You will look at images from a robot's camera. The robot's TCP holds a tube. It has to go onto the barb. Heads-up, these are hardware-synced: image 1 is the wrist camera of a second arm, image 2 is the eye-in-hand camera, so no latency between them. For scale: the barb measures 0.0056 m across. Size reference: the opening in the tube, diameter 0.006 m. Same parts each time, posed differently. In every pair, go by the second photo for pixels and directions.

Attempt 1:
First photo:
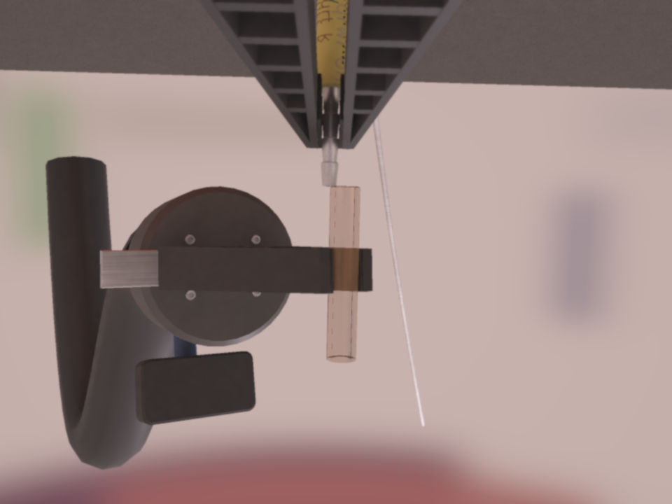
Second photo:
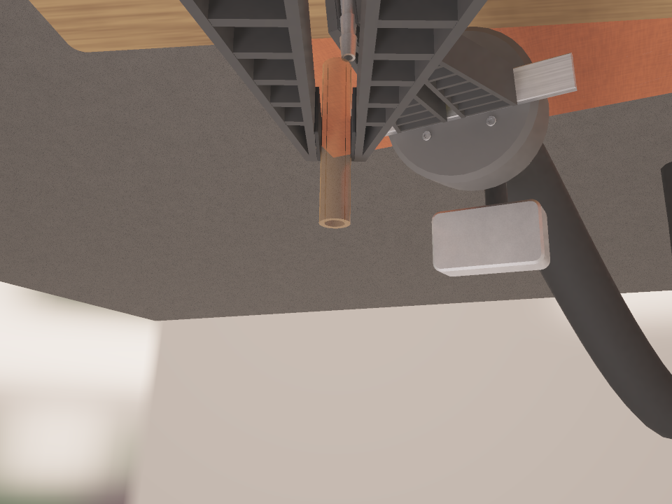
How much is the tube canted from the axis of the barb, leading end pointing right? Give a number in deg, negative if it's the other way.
0.0
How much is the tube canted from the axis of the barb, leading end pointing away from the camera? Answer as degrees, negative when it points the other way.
0.0
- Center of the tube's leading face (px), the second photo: [337, 65]
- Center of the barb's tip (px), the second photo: [348, 57]

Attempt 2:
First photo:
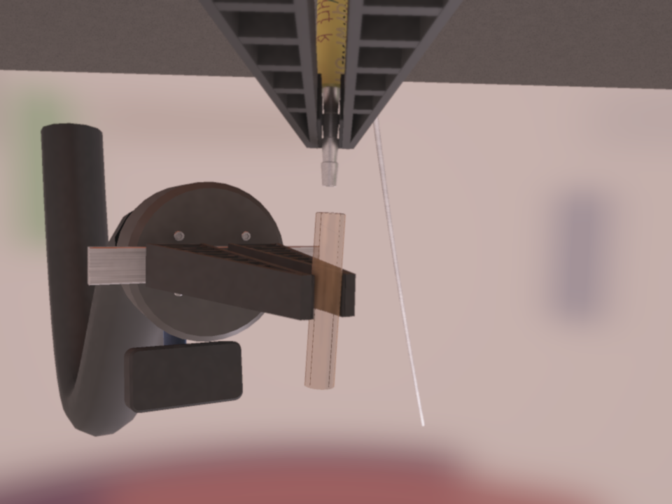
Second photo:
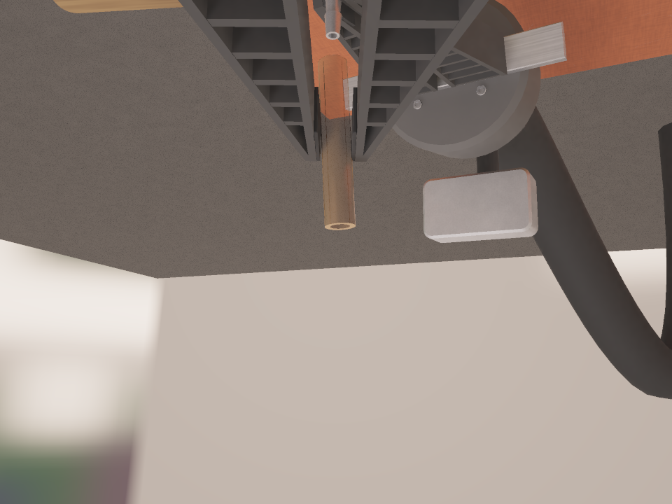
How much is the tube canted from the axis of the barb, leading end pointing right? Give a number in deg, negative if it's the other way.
-3.3
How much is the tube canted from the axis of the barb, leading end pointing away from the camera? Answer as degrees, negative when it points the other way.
-0.8
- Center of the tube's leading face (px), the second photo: [332, 62]
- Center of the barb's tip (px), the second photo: [332, 35]

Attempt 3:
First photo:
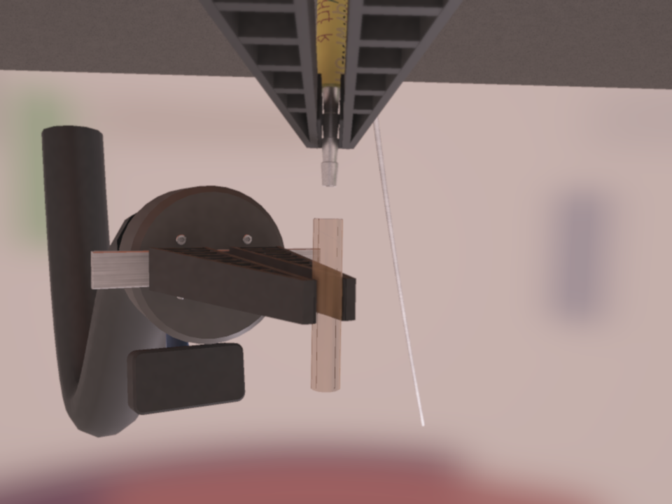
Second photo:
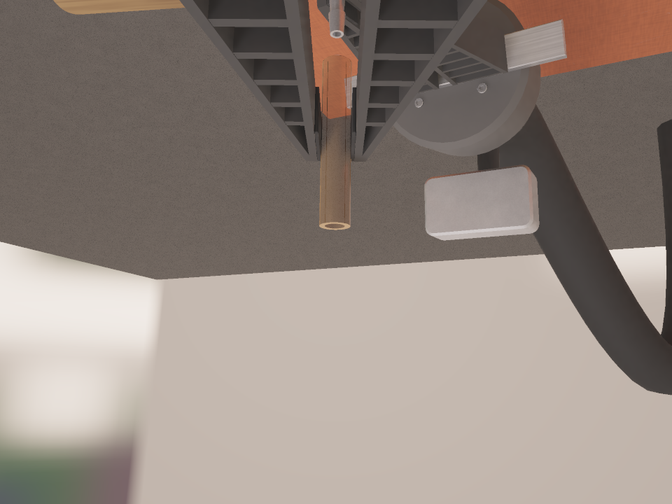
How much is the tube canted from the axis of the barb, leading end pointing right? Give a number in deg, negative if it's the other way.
0.4
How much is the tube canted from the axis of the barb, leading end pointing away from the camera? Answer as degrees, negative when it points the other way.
0.0
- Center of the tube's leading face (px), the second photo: [337, 62]
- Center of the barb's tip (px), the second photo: [336, 34]
